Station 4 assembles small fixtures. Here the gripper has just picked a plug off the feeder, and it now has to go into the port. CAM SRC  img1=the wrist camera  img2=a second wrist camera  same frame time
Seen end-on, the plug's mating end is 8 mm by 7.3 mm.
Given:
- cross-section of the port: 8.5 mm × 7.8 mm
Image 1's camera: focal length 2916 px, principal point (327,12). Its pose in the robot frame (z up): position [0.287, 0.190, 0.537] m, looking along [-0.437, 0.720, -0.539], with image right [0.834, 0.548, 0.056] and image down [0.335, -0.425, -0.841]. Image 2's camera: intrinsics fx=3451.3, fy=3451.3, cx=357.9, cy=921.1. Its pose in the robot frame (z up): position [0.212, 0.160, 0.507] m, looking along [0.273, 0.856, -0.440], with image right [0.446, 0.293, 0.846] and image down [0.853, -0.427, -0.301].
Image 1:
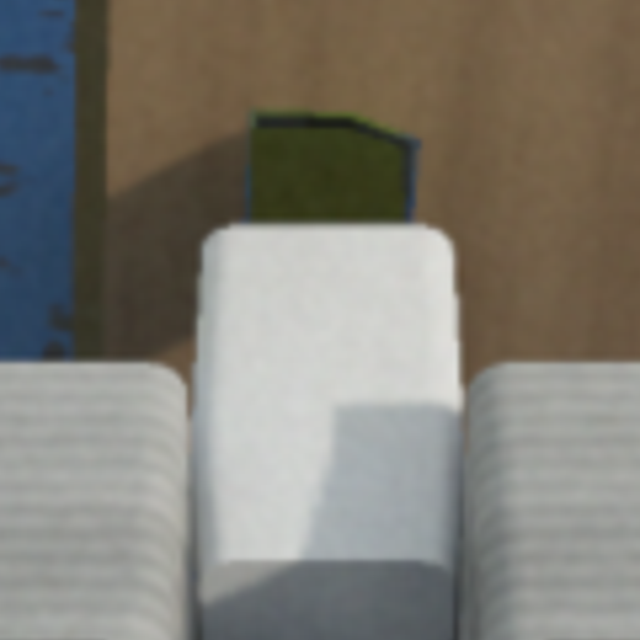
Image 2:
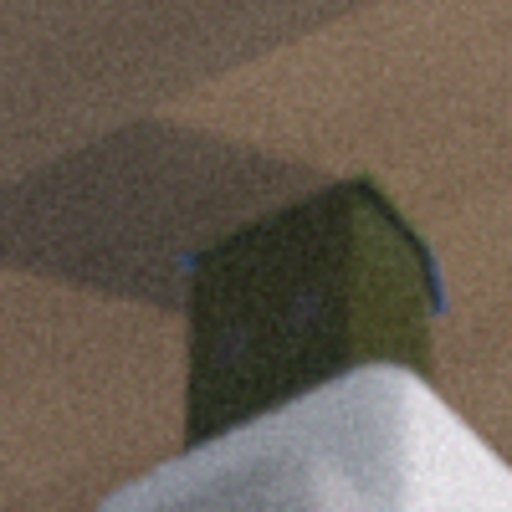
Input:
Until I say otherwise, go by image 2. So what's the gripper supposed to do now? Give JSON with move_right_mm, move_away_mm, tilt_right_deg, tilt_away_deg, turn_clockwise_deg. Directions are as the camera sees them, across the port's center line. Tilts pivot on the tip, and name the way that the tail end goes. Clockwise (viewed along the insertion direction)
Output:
{"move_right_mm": 0.2, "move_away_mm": 0.1, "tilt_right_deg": 0, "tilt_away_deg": 0, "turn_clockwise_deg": 3}
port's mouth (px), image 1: (331,187)
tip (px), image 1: (327,190)
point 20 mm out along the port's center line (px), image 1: (331,458)
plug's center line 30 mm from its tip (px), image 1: (327,627)
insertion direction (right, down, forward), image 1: [0.00, -0.54, 0.84]
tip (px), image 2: (323,278)
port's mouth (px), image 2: (328,277)
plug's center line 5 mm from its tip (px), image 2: (323,369)
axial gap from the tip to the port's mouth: 0 mm
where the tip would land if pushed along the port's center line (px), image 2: (323,275)
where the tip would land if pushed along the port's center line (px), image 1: (327,189)
